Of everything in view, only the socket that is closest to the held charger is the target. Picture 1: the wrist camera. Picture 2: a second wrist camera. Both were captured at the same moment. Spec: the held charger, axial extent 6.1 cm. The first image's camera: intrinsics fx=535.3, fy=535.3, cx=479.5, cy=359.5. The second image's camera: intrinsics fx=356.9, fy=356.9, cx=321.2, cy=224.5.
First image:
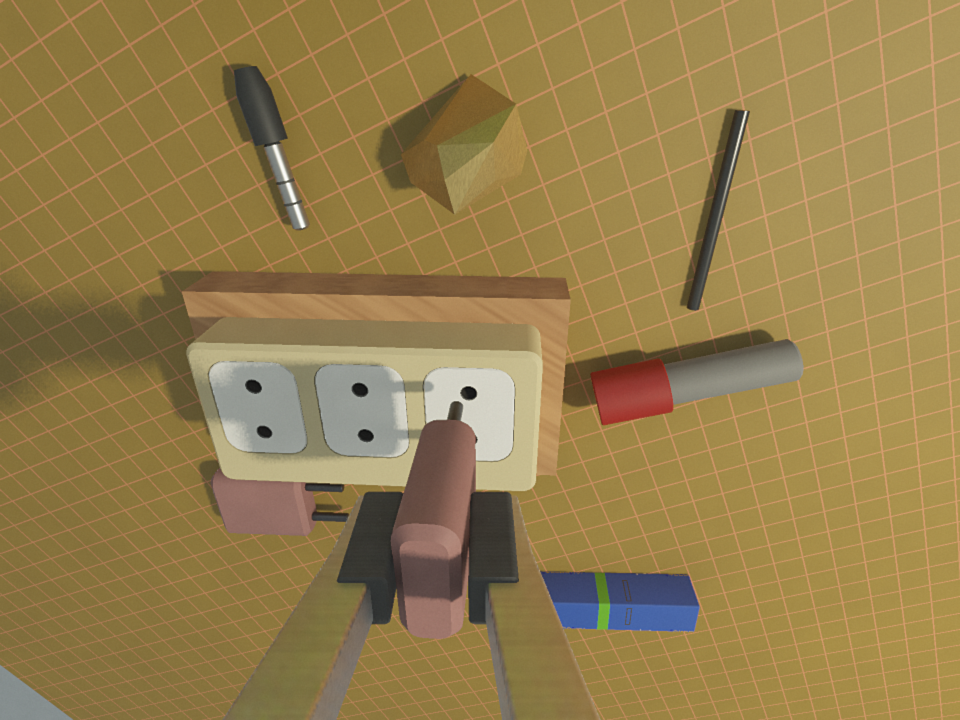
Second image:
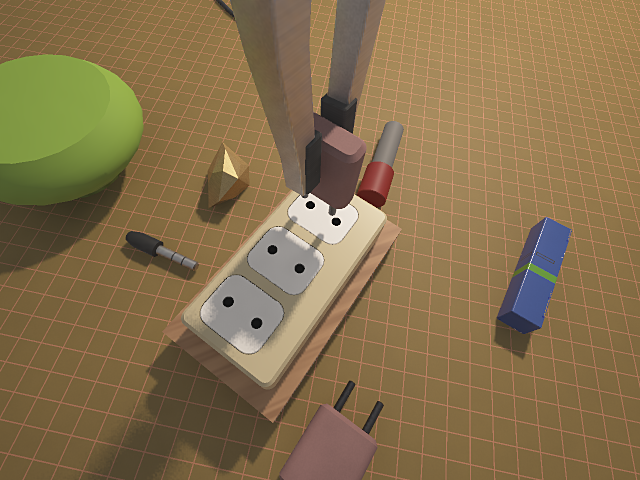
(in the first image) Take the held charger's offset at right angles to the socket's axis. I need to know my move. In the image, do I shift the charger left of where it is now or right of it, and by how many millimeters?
Right of it, 3.1 mm
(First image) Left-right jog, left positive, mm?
-3.1 mm
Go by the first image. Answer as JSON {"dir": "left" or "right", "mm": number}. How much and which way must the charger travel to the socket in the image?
{"dir": "right", "mm": 3.1}
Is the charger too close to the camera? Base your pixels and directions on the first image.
Yes.
